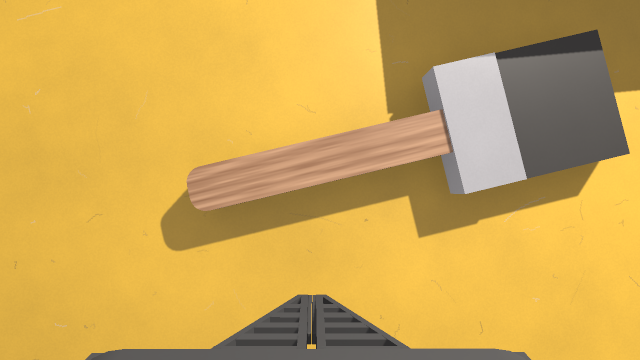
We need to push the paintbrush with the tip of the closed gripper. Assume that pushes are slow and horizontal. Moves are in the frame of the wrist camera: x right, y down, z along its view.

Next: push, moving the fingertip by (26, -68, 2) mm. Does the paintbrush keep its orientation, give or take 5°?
No

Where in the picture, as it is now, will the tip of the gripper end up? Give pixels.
(373, 136)

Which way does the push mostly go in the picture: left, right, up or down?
up

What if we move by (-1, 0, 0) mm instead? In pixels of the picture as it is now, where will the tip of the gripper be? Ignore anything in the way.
(309, 299)

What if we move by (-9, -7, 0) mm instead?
(291, 283)

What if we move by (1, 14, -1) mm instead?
(314, 334)
